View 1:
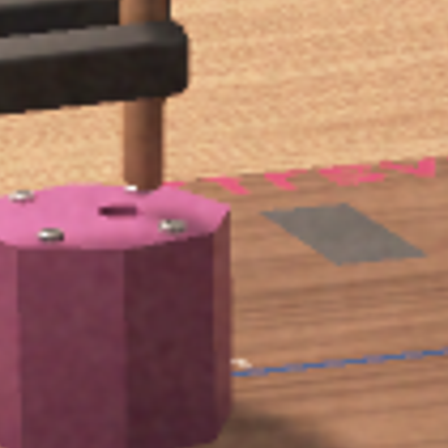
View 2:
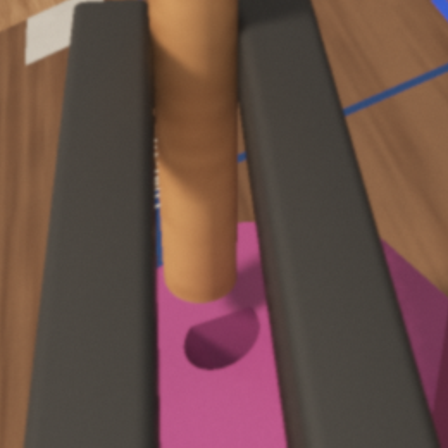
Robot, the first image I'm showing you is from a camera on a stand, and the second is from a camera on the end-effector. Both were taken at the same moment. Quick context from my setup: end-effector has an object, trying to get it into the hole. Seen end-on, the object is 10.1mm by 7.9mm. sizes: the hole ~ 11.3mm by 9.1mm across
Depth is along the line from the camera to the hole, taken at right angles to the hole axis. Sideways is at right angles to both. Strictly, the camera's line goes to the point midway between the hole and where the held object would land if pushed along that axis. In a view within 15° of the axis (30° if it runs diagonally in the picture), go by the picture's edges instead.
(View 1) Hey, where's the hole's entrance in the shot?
(124, 211)
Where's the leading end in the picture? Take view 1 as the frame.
(146, 176)
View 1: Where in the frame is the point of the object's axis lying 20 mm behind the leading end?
(147, 96)
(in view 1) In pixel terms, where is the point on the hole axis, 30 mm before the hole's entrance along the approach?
(121, 69)
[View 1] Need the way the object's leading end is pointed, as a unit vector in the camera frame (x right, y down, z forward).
[0.02, 0.76, 0.65]
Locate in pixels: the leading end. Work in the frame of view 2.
(200, 275)
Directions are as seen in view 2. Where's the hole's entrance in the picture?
(221, 335)
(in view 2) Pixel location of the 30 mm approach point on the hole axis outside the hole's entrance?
(128, 176)
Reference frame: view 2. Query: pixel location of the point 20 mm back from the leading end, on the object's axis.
(197, 163)
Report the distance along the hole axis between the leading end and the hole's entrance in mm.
7 mm
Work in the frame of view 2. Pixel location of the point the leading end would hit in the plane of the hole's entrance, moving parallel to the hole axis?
(220, 309)
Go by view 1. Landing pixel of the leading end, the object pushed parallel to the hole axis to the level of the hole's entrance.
(146, 209)
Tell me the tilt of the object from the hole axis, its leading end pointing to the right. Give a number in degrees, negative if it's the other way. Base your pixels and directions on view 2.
-19
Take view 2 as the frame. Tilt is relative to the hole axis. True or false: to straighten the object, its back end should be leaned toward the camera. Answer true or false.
false
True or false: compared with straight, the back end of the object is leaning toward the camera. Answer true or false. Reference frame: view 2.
true
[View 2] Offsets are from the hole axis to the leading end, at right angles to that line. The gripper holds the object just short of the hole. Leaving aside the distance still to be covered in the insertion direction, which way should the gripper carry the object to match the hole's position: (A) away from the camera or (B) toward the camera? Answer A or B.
B
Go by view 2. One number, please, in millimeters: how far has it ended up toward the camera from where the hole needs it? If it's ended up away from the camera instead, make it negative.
-4 mm
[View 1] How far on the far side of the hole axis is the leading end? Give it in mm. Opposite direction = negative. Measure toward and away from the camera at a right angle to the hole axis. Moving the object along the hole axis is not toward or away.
1
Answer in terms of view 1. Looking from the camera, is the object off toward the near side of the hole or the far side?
Far side
